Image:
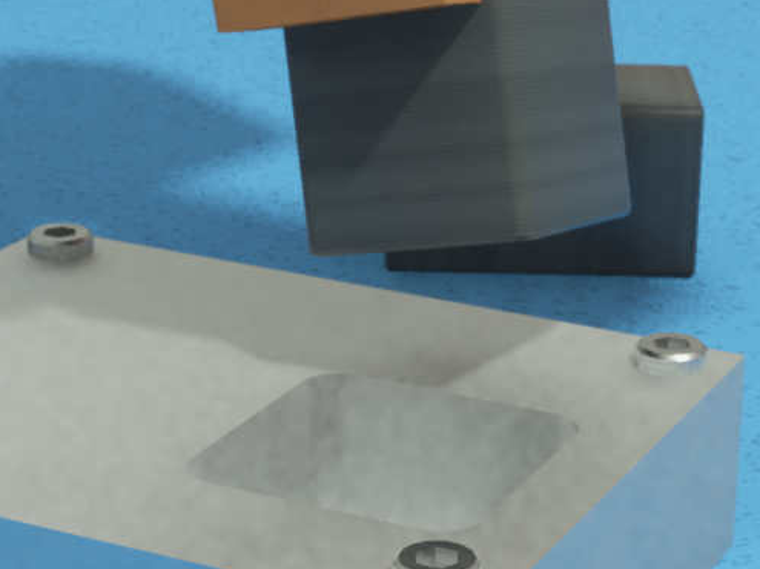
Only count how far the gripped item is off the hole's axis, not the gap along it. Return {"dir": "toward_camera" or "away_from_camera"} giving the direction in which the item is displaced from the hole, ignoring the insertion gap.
{"dir": "away_from_camera"}
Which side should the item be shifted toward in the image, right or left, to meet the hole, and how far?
Left, 7.3 mm
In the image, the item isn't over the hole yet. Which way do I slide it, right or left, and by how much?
Left, 7.3 mm
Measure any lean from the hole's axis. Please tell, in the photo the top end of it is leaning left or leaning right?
left
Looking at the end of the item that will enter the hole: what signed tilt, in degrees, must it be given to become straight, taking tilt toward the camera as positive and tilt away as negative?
-15.0°
